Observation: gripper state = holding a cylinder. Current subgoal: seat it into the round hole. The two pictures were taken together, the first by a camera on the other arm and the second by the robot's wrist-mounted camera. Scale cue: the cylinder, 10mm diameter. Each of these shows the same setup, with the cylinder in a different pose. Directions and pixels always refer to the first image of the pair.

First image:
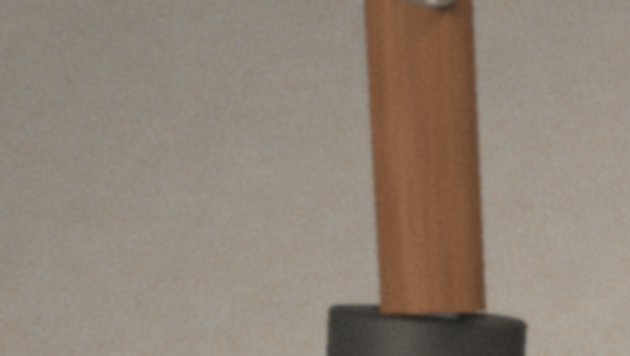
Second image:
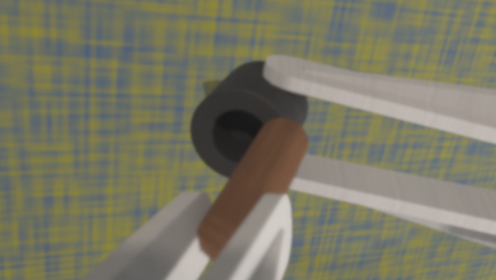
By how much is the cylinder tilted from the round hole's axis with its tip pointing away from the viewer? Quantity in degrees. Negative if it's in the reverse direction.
-3
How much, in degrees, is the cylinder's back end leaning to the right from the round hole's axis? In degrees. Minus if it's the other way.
-6
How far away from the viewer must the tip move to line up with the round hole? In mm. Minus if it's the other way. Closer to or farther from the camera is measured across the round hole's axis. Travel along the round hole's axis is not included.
9.1
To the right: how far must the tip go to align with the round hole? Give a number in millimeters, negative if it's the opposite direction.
-0.3

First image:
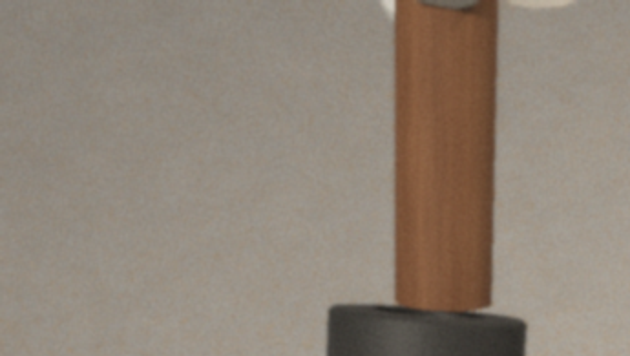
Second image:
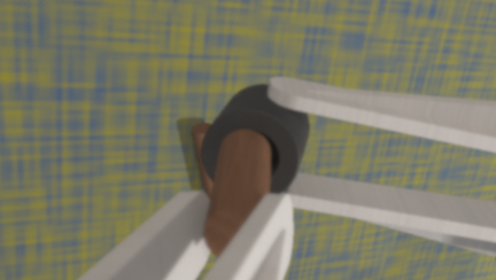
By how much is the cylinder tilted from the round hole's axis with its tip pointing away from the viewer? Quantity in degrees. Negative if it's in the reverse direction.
7
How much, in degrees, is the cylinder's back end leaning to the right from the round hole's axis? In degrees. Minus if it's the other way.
-2
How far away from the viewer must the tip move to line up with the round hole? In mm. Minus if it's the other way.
-0.8
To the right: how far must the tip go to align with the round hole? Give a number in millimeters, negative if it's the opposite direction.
-1.3

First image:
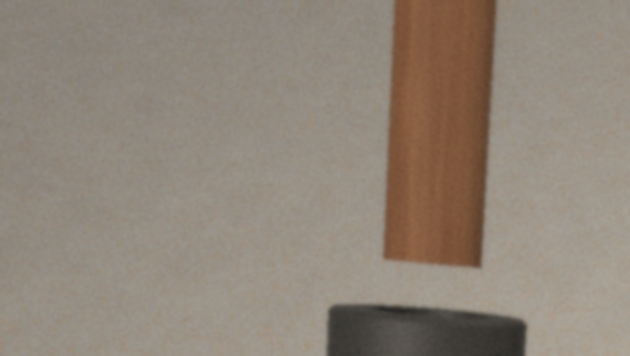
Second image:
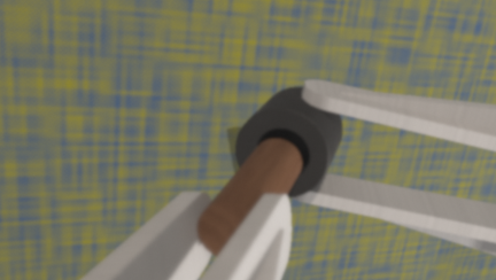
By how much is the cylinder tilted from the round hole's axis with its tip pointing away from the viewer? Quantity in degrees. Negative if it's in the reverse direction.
0
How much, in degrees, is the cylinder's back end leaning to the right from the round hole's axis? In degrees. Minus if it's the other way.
0
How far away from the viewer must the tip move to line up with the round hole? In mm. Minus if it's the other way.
0.0
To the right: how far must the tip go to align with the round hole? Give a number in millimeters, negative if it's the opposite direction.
0.0

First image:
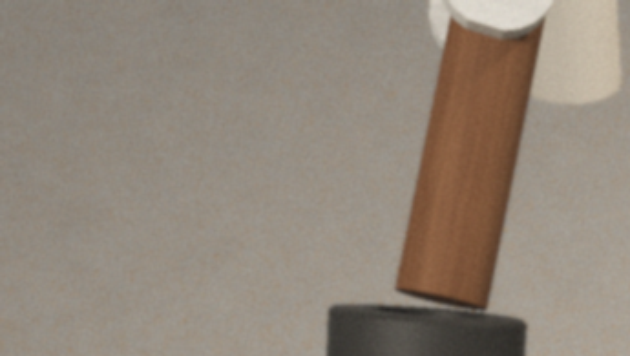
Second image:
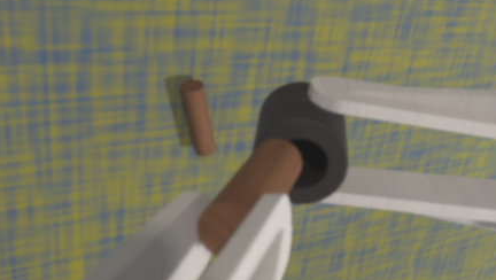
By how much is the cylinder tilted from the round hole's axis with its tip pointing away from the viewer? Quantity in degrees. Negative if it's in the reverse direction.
-9
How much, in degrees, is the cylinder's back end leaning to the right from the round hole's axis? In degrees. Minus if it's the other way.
8
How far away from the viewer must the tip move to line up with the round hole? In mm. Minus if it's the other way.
-4.6
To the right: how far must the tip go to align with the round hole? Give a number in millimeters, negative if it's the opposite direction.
-1.1

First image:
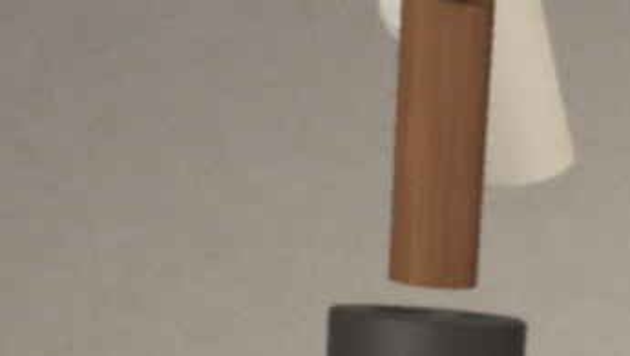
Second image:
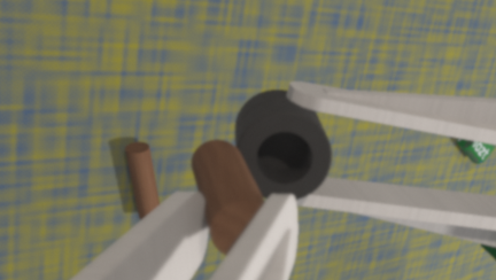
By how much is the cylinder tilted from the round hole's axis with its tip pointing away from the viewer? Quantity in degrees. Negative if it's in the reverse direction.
7
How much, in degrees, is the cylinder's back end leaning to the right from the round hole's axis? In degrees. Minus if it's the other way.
0
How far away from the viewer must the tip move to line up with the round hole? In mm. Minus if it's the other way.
-13.6
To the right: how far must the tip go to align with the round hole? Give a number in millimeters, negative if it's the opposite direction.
-0.1
